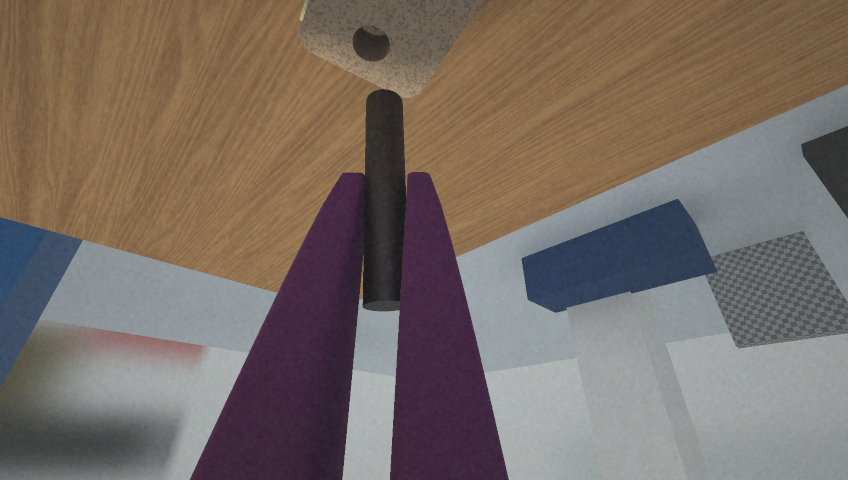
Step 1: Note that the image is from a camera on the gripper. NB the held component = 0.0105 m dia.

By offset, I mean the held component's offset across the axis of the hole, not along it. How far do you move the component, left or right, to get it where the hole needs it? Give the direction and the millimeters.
6 mm left
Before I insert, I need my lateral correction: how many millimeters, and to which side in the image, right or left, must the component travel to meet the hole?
6 mm, left
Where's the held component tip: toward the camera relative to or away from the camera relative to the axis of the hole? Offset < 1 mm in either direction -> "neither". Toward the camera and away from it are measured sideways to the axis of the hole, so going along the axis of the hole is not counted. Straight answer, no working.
toward
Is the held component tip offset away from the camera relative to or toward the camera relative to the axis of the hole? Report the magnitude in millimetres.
toward, 4 mm
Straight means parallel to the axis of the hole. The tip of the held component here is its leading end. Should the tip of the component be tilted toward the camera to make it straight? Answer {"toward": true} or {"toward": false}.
{"toward": false}
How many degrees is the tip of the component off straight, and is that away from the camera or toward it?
6°, toward the camera
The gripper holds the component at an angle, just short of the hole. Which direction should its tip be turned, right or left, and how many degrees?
Right, 4 degrees
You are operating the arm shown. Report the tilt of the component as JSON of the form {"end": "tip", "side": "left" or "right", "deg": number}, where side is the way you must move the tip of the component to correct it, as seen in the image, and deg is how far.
{"end": "tip", "side": "right", "deg": 4}
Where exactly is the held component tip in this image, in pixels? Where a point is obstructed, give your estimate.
(384, 103)
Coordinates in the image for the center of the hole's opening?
(371, 44)
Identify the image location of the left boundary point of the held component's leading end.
(366, 101)
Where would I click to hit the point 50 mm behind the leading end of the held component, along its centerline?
(386, 269)
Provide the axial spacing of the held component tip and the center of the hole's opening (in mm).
33 mm
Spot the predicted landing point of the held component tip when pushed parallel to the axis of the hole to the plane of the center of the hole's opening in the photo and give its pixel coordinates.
(390, 37)
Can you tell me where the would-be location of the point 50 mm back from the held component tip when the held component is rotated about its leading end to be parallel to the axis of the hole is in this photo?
(371, 259)
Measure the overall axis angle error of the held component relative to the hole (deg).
8°
